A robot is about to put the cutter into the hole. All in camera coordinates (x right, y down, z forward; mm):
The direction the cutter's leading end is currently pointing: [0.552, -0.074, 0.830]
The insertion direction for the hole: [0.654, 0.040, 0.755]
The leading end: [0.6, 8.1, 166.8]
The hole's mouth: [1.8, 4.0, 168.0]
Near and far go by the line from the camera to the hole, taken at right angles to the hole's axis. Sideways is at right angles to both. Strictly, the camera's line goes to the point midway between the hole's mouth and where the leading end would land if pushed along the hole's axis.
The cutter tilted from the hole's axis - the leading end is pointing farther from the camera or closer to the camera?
farther
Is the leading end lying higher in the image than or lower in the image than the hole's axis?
lower
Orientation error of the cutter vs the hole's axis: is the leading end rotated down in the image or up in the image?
up
